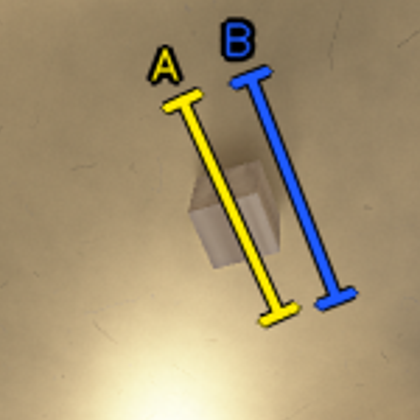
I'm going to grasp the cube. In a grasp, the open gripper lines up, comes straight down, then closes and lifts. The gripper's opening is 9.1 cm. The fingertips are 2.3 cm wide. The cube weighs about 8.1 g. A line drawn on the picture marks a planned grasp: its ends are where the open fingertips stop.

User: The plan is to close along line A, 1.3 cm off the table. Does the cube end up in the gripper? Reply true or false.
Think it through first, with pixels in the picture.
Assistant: Open fingertips: (182, 101) and (279, 314)
Way in: clear.
The fingers overlap it by 1.0 cm from their tips.
Width at the pads: 2.3 cm
Once gripped, the pads press on it head-on.
Weight: about 8.1 g
Center of mass: (236, 214), 0.2 cm horizontally from the middle of where it's gripped
The pads can hold that.
Answer: true
